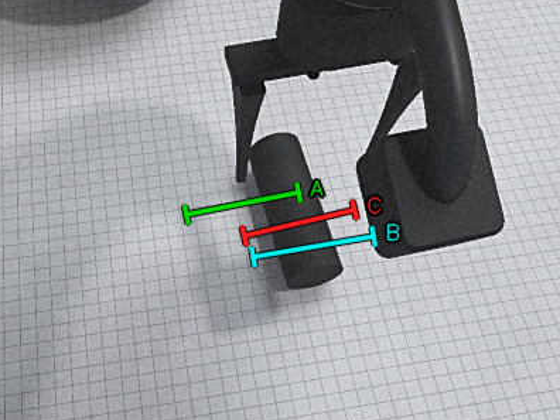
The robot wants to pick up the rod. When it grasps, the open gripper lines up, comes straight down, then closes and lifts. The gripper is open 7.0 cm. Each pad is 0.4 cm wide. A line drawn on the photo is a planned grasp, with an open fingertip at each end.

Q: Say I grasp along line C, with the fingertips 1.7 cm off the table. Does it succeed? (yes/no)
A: yes
